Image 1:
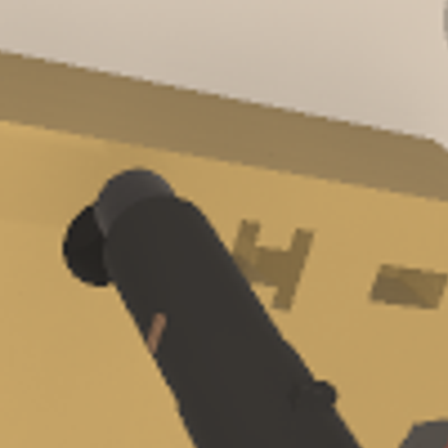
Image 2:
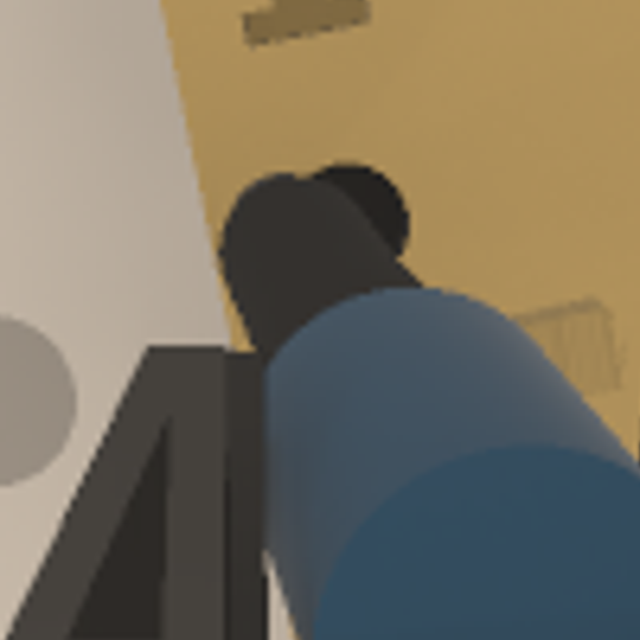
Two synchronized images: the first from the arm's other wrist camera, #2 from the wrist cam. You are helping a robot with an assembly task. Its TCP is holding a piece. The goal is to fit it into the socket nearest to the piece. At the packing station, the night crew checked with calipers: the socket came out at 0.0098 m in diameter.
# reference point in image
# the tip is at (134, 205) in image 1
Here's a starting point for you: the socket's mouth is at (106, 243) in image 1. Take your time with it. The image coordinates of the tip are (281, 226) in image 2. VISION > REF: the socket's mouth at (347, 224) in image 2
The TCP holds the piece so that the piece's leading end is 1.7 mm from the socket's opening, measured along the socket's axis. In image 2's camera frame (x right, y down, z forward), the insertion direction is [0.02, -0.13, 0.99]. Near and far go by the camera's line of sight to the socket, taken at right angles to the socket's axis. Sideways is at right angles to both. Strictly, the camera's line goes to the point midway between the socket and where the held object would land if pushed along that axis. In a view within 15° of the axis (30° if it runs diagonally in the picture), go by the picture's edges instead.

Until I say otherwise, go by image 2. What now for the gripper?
Tilt the piece's tail end 7° to the left and 6° toward the top of the picture, pivoting on its tip. Shift the piece 5.2 mm to the right. Then push it straight in.
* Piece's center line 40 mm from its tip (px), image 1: (248, 401)
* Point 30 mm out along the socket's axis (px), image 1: (228, 366)
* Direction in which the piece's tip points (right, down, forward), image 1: [-0.36, -0.62, 0.70]
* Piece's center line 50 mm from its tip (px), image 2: (371, 385)
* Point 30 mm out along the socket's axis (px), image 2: (355, 264)
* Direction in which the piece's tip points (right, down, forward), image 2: [-0.10, -0.23, 0.97]
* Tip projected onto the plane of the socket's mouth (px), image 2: (281, 224)
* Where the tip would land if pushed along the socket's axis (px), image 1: (127, 199)
